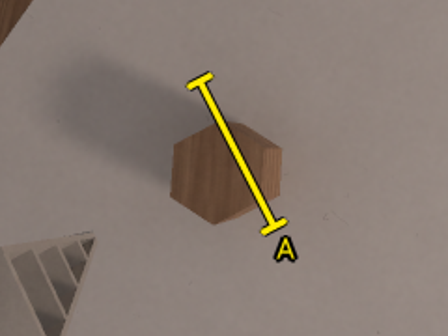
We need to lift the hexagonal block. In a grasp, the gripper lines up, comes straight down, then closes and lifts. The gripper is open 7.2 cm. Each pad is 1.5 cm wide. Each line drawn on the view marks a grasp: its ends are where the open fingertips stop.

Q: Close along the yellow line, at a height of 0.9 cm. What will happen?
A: It's held firmly, and lifts cleanly.
